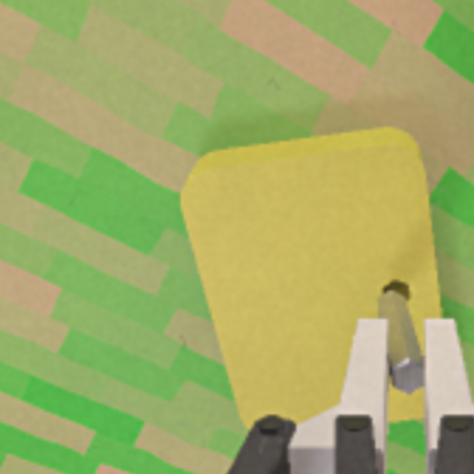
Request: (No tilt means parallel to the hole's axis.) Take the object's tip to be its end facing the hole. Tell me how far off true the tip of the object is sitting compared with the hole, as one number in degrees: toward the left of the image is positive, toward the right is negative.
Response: 3°
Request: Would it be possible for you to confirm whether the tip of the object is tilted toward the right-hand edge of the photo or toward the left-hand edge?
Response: It is tilted toward the left-hand edge.
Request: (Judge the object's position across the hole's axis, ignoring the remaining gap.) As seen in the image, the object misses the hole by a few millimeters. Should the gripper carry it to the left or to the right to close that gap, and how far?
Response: To the right, 1.8 mm
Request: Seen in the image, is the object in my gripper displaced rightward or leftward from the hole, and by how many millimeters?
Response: Leftward, 1.8 mm
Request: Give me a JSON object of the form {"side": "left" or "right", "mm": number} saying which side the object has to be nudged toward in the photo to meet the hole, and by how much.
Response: {"side": "right", "mm": 1.8}
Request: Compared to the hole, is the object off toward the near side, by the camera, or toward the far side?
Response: Toward the near side, 1.7 mm.
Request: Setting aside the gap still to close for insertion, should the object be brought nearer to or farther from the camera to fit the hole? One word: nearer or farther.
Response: farther
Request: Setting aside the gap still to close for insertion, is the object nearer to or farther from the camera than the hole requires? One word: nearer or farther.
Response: nearer
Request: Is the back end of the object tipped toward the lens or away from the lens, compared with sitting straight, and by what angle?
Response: Toward the lens, 8°
